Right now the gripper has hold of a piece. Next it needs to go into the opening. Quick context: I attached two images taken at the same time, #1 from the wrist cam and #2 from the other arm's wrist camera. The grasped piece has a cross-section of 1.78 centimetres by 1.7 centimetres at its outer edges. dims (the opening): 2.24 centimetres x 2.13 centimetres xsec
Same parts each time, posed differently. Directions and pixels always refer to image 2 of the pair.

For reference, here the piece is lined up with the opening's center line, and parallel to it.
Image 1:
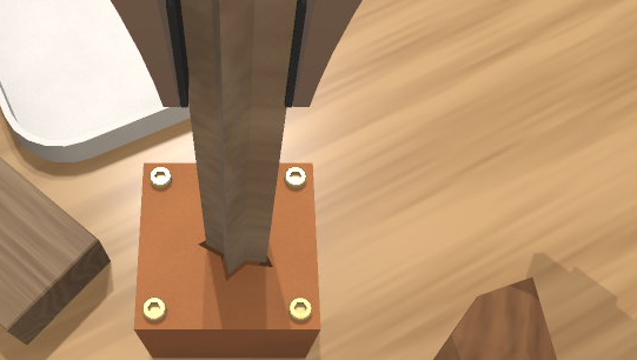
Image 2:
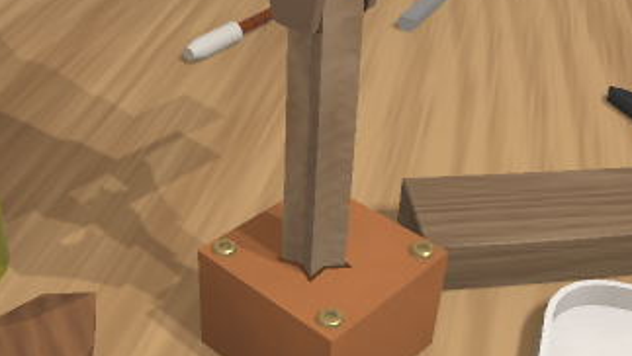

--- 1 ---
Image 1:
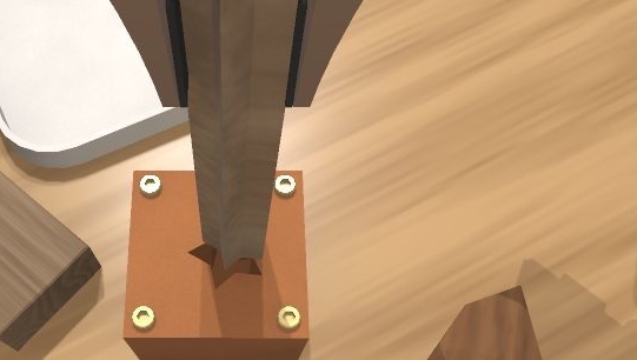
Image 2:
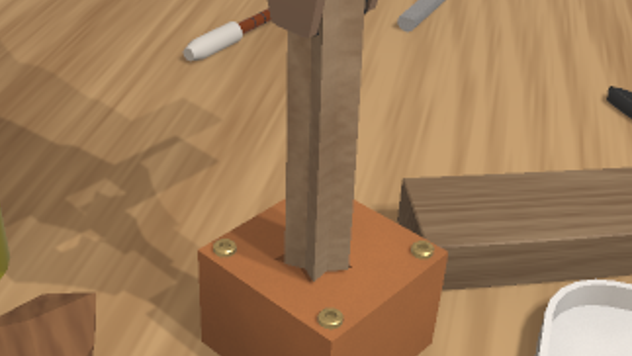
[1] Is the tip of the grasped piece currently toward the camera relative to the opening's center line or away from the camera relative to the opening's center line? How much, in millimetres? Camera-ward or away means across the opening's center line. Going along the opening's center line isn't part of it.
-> toward, 3.4 mm
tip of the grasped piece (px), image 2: (317, 260)
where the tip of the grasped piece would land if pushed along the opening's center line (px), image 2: (317, 263)

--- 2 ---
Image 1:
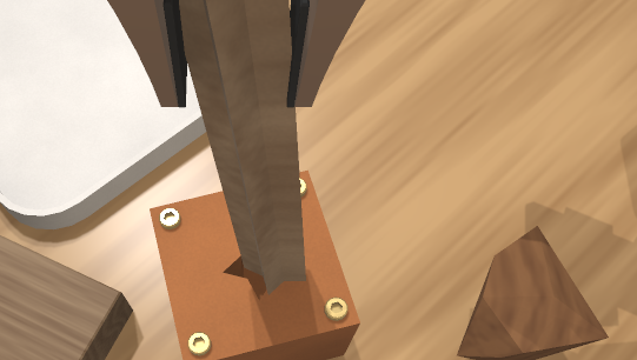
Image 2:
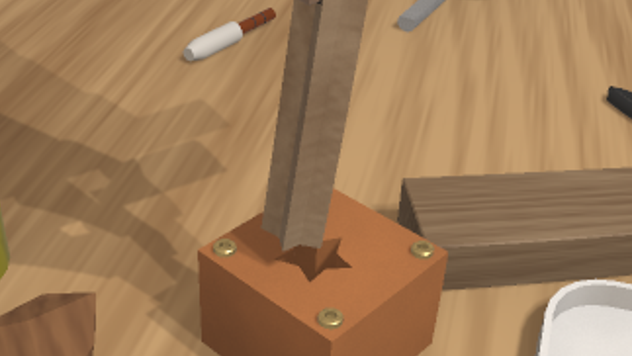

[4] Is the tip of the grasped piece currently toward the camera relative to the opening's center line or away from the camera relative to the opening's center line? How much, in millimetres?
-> away, 0.7 mm
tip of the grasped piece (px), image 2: (294, 232)
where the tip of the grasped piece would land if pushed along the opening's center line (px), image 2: (293, 253)

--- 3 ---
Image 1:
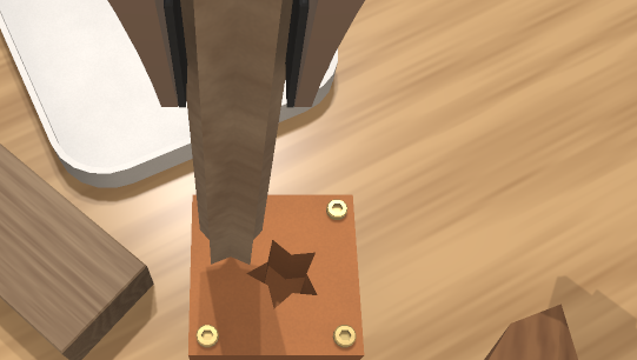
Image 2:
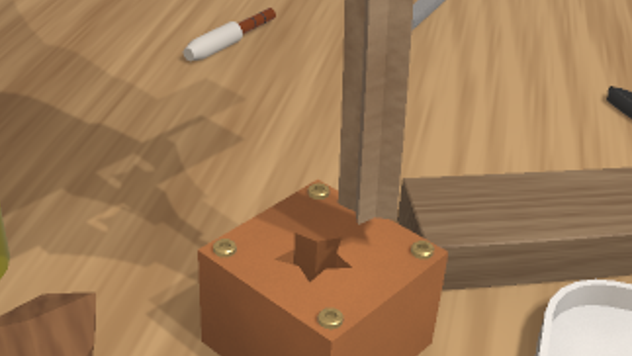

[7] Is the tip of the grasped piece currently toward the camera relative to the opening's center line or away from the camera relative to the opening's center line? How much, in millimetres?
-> away, 9.1 mm
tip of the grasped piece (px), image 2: (370, 206)
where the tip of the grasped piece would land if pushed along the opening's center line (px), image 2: (367, 239)
